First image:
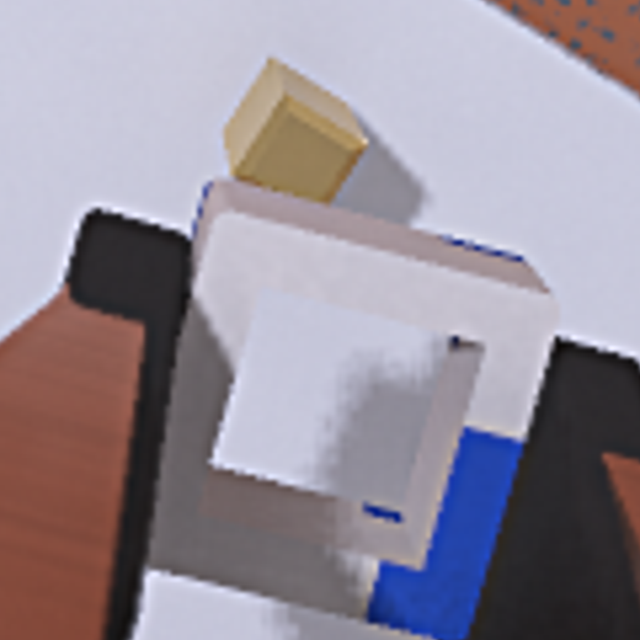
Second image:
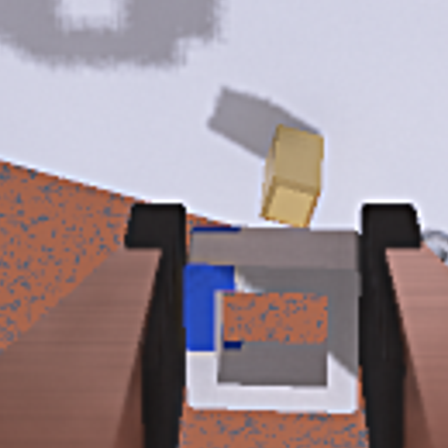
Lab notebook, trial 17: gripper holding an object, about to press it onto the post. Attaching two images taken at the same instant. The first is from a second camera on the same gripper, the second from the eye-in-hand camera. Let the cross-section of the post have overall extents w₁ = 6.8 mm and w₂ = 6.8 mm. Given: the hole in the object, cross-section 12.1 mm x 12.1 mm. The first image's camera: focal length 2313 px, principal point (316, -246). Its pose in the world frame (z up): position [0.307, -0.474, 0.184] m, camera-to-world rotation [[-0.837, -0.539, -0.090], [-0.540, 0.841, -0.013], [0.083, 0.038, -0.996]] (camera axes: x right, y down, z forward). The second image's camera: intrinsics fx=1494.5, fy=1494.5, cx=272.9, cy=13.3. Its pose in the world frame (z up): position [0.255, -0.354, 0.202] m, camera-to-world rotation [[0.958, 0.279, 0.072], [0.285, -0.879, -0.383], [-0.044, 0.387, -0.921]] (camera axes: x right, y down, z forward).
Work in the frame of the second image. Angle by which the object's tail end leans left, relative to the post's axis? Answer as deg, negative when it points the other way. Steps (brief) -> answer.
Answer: Leading end at (275, 297)
10 mm back along its center line: (270, 350)
If it were straight, that would be at (271, 349)
The difference has a component of 1.4 px left
At about 9.33 px/mm, that's 1.4 / 9.33 = 0.2 mm
Its tail end leans asin(0.2 / 10) = 1° that way, so its leading end points right
=> +1
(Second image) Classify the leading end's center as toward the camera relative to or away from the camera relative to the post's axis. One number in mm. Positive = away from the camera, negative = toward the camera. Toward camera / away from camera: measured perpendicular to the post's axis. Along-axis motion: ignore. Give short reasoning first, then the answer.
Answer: The second image: leading end at (275, 297), post at (290, 206)
The first image: leading end at (325, 380), post at (300, 163)
Let g be the gap along the axis, d the offset away from the second image's camera, and s the offset to the right in the second image
s ≈ -1.0 mm
In the second image it looks 10.3 mm out along the axis: 0.5 g + 0.86 d = 10.3
In the first image it looks 11.5 mm out along the axis: 0.22 g - 0.76 d - 0.61 s = 11.5
Solving: g = 30.2 mm, d = -5.6 mm
=> -5.6
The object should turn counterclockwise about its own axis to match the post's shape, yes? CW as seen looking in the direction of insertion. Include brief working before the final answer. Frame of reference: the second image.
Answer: Across its leading end, its midline runs from (193, 294) to (358, 299)
Matched to the post, that would run from (196, 274) to (354, 319)
So it's rolled about 17° counterclockwise
=> no
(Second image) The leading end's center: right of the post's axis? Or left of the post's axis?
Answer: left
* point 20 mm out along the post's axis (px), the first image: (326, 235)
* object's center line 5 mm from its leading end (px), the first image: (335, 409)
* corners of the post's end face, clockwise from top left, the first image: (289, 112), (352, 151), (311, 214), (249, 175)
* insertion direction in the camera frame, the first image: [-0.08, -0.04, 1.00]
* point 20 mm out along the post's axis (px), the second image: (284, 290)
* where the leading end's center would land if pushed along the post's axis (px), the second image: (285, 169)
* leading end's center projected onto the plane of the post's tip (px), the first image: (287, 244)
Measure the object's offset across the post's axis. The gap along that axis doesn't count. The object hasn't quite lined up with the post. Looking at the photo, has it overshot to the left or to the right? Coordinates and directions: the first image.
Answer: It has overshot to the left.
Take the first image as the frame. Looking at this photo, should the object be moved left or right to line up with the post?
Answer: It should be moved right.
